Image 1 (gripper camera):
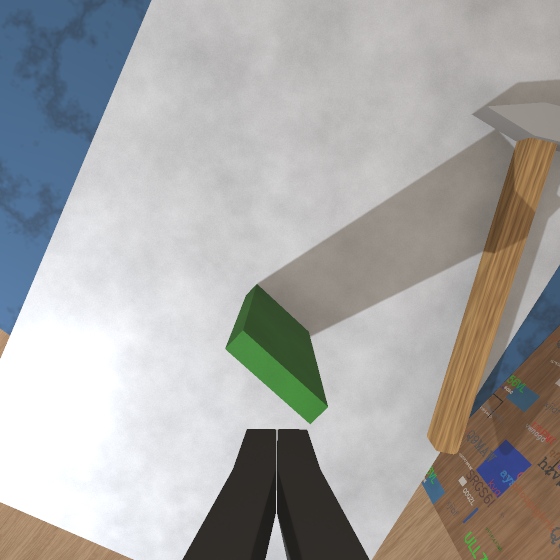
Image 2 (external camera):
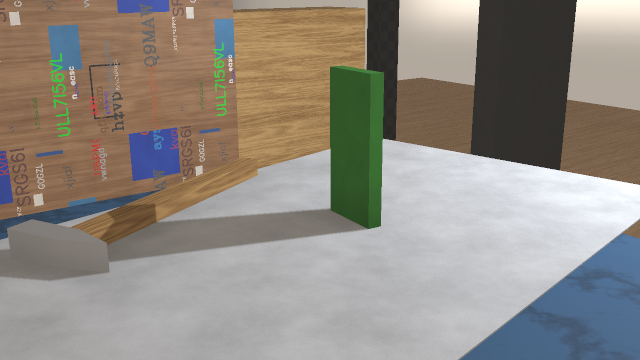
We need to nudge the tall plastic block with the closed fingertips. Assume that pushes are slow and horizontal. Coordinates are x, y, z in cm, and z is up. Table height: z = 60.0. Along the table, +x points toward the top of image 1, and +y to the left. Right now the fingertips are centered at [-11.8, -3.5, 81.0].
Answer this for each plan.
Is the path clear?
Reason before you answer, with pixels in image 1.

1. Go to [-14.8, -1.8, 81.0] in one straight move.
Path of the gripper's tip: [276, 449] to [220, 538]
Height above the table: 21.0 cm to 21.0 cm
Nothing is in the way.
Answer: Yes.
